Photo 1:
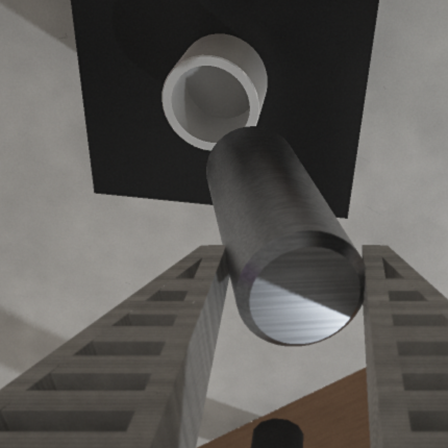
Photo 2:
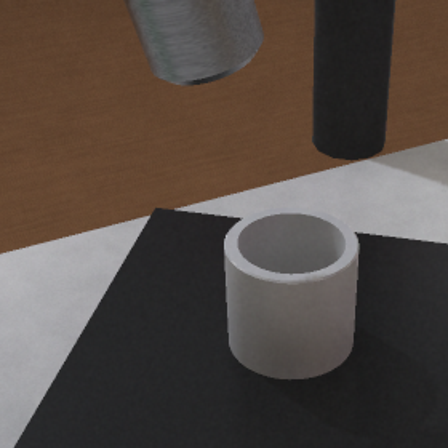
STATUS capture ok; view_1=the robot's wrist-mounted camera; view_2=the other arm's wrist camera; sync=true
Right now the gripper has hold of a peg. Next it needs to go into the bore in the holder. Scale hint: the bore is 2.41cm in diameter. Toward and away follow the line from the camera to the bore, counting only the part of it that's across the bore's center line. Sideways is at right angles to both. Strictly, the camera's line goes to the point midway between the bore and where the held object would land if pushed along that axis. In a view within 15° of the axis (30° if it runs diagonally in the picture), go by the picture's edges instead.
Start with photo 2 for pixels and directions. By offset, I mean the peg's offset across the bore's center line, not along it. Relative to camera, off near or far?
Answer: Far

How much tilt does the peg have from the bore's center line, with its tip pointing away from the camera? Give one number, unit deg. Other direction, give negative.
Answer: +2

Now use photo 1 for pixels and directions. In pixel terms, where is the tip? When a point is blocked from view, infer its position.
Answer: [251, 168]

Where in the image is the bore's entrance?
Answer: [210, 105]

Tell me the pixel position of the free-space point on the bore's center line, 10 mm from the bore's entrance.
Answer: [205, 116]

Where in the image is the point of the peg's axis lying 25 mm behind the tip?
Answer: [267, 206]

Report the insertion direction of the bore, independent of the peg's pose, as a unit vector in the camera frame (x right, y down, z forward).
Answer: [0.00, -0.57, 0.82]

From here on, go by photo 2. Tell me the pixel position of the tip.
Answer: [210, 59]

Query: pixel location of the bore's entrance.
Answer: [291, 242]

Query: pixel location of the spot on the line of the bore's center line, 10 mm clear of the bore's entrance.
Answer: [292, 203]

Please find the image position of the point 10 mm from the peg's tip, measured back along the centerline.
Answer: [193, 11]

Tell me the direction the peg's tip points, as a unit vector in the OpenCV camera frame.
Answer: [0.22, 0.69, 0.69]

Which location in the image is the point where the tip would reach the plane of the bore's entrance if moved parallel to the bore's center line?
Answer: [219, 229]

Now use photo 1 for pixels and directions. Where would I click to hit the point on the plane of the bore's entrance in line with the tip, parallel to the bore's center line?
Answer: [265, 116]
